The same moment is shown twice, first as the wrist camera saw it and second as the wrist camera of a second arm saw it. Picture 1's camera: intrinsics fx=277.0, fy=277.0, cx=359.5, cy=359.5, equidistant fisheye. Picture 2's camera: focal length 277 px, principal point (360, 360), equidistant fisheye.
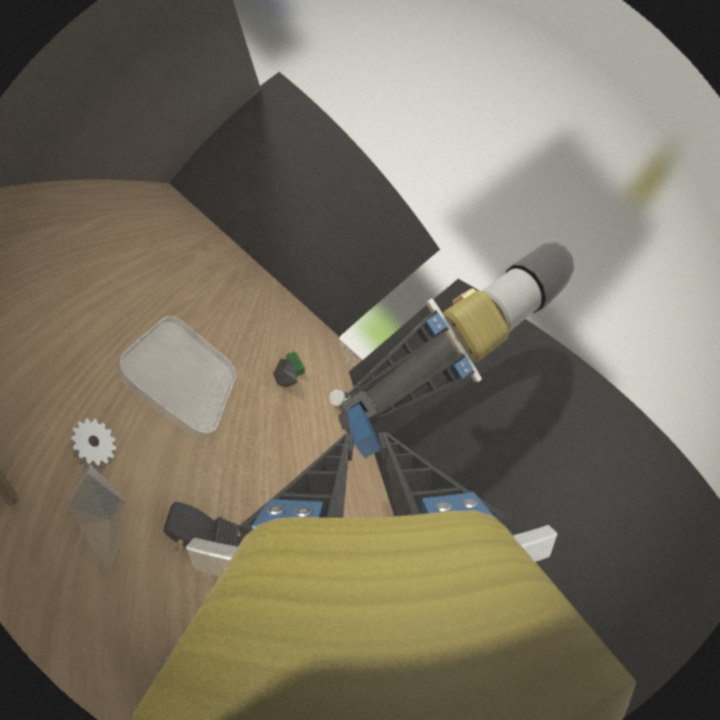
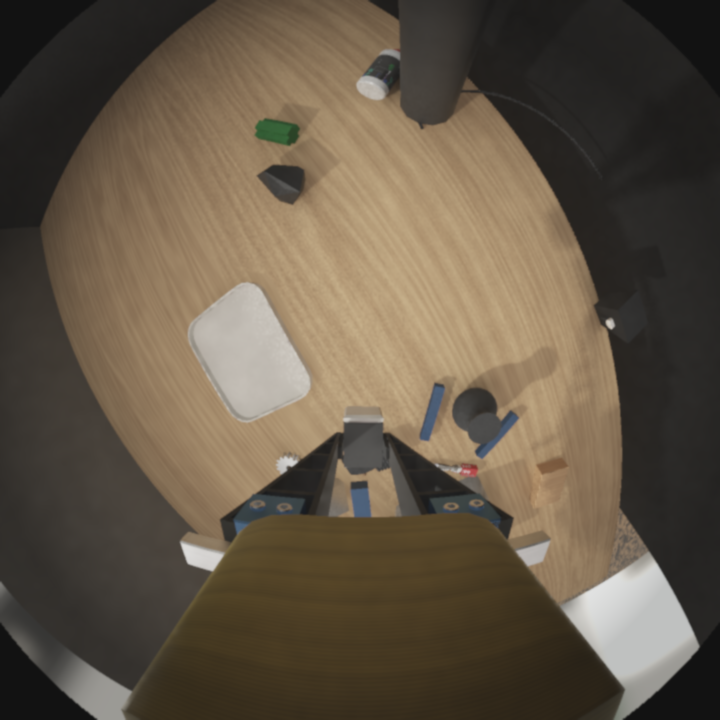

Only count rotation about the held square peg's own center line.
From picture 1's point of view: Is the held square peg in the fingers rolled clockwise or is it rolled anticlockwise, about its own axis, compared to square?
Anticlockwise
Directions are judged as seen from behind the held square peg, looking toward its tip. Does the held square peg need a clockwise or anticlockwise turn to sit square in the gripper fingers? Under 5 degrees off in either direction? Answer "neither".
Clockwise
